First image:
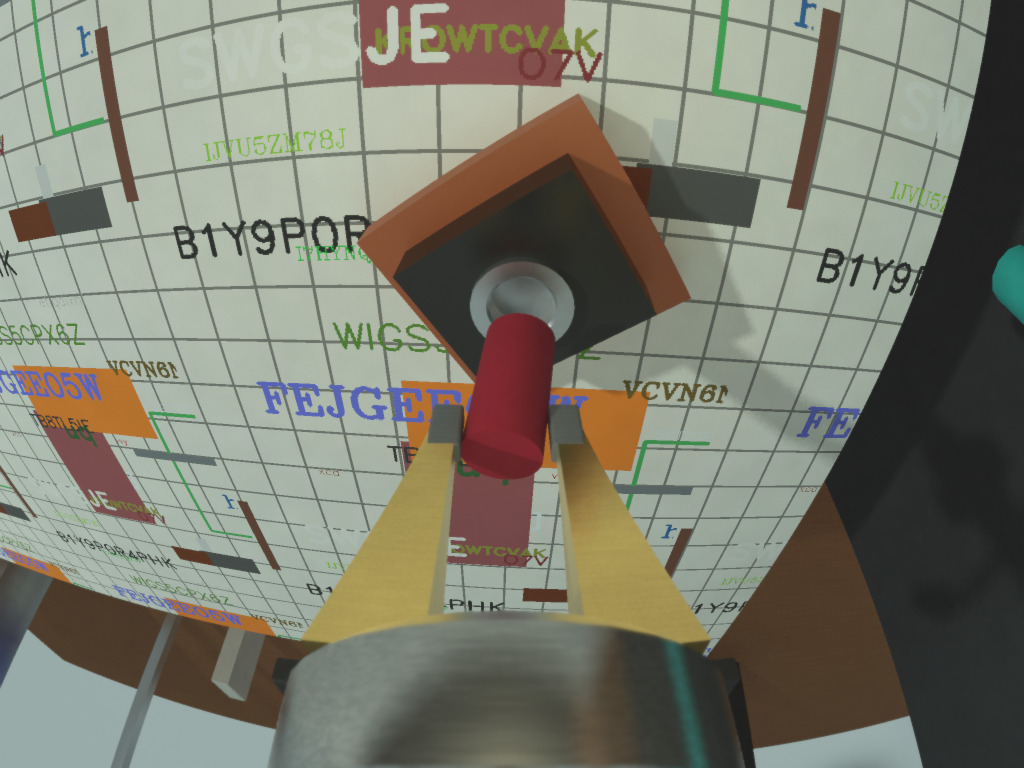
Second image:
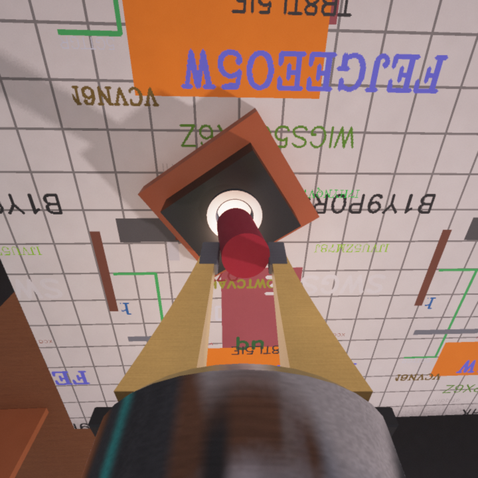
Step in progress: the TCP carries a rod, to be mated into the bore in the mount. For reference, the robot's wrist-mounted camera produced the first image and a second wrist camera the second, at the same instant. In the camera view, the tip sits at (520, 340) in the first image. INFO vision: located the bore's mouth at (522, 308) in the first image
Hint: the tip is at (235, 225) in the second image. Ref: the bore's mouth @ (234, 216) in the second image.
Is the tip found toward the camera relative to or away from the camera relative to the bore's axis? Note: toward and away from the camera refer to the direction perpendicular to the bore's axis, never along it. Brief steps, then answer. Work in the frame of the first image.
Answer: The first image: tip at (520, 340), bore at (522, 308)
The second image: tip at (235, 225), bore at (234, 216)
Let g be the gap along the axis, d the offset away from the first image's camera, and s the offset to the right in the first image
s ≈ 0.1 mm
In the first image it looks 11.8 mm out along the axis: 0.5 g + 0.87 d = 11.8
In the second image it looks 6.4 mm out along the axis: 0.43 g - 0.9 d - 0.05 s = 6.4
Solving: g = 19.6 mm, d = 2.3 mm
Answer: away
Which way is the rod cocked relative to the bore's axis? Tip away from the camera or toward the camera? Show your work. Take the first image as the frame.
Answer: Tip at (520, 340)
50 mm back along its center line: (502, 447)
If it were straight, that would be at (516, 430)
The difference has a component of 18.5 px away from the camera
At about 2.33 px/mm, that's 18.5 / 2.33 = 7.9 mm
Its back end leans asin(7.9 / 50) = 9° that way, so its tip points toward the camera
Answer: toward
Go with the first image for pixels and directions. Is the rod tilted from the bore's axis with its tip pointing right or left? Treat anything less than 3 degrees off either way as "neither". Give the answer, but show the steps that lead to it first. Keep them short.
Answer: Tip at (520, 340)
50 mm back along its center line: (502, 447)
If it were straight, that would be at (516, 430)
The difference has a component of 13.1 px left
At about 3.24 px/mm, that's 13.1 / 3.24 = 4.0 mm
Its back end leans asin(4.0 / 50) = 5° that way, so its tip points right
Answer: right
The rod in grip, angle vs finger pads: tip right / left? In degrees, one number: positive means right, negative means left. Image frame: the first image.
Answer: 8
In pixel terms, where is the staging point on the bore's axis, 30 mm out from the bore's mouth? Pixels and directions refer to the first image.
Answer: (520, 350)
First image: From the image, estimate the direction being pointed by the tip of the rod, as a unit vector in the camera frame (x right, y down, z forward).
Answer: [0.13, -0.74, 0.66]
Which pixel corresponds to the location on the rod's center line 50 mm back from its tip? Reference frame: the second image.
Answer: (245, 253)
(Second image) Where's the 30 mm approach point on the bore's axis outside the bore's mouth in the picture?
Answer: (235, 235)
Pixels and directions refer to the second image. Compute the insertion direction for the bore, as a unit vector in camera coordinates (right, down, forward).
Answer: [-0.05, -0.48, 0.88]
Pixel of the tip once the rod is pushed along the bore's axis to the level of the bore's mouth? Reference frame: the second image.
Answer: (234, 214)
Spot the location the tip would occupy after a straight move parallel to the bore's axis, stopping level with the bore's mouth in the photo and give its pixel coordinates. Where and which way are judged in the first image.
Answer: (522, 313)
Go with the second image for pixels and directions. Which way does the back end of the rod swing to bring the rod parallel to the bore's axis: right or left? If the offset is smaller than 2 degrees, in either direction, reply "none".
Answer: left
